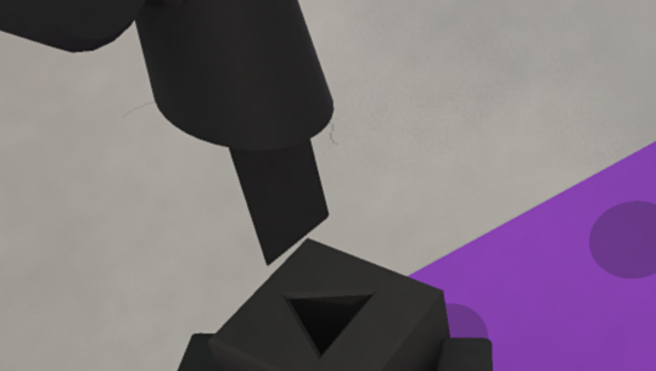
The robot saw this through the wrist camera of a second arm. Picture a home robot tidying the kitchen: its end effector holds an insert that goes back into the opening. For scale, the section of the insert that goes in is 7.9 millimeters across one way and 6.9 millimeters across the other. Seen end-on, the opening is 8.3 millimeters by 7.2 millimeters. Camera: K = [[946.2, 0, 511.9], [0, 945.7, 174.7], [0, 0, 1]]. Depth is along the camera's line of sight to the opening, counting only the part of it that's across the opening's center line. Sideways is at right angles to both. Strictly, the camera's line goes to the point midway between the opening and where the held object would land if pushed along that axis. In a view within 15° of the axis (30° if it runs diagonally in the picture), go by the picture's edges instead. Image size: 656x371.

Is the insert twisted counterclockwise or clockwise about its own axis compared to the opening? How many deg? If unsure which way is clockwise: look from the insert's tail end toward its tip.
Clockwise, 8.2 deg

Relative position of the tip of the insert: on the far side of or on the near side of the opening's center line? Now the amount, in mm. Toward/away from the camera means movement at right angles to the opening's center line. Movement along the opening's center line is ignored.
Far side, 5 mm

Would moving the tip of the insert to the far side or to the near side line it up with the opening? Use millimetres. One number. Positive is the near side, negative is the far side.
5

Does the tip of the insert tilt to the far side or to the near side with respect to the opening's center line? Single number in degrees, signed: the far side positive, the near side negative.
0.0

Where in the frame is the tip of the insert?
(282, 232)

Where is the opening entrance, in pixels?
(326, 312)

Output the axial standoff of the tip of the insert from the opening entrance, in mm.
8 mm

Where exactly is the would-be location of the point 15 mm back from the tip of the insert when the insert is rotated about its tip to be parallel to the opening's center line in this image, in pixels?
(244, 104)

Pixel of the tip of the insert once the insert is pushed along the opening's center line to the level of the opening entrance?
(298, 286)
